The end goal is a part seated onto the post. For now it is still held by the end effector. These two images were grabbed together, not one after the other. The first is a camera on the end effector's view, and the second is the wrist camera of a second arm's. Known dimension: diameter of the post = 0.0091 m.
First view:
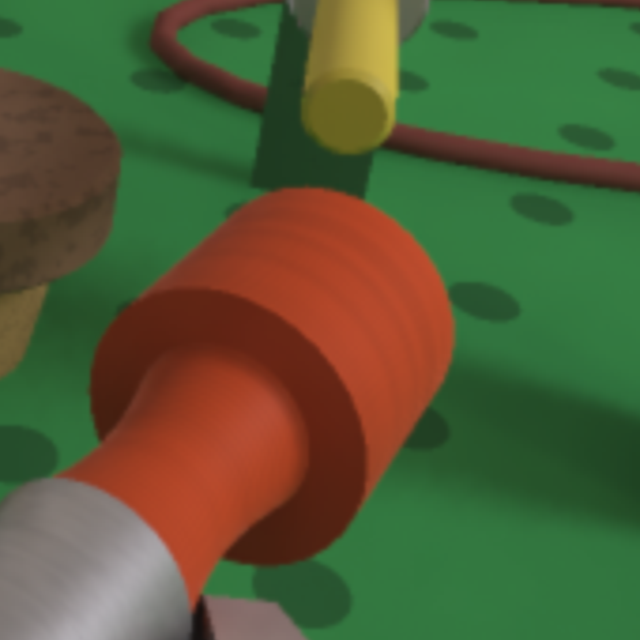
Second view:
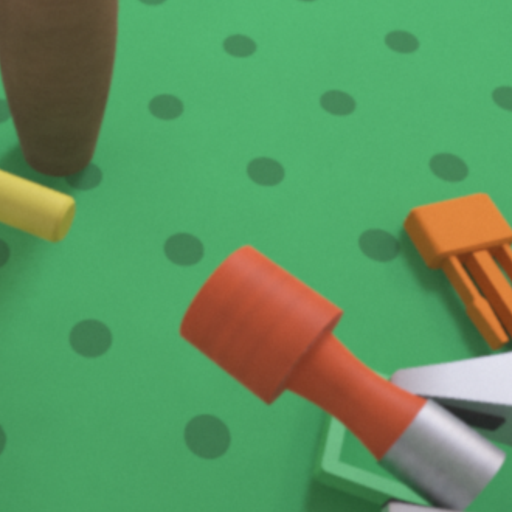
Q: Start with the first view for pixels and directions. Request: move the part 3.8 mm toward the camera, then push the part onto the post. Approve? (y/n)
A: No. Swing the part's back end 18° right and 3° away from the camera, pivoting on its leading end. Then make that move, and slide it straight on.

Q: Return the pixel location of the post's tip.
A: (347, 115)

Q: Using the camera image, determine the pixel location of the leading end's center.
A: (325, 309)

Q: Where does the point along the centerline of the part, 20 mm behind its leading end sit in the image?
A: (218, 432)

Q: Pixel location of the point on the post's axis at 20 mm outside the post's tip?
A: (339, 210)

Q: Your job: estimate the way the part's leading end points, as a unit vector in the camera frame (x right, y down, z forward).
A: [0.50, -0.26, 0.83]

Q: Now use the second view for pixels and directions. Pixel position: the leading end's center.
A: (215, 291)

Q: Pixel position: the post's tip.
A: (67, 221)

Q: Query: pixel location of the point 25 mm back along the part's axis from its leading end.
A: (332, 379)

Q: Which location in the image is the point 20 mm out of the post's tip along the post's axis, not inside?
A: (166, 260)

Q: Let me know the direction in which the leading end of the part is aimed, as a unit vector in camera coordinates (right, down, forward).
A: [-0.71, -0.58, 0.40]

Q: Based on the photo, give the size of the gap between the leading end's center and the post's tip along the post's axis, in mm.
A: 29.9

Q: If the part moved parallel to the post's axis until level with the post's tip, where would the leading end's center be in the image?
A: (67, 233)

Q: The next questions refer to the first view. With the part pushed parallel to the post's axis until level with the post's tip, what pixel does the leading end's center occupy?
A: (340, 150)

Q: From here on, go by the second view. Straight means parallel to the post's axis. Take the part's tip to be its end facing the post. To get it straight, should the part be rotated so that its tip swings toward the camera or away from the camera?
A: Toward the camera

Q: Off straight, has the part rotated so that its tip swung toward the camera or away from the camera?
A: Away from the camera
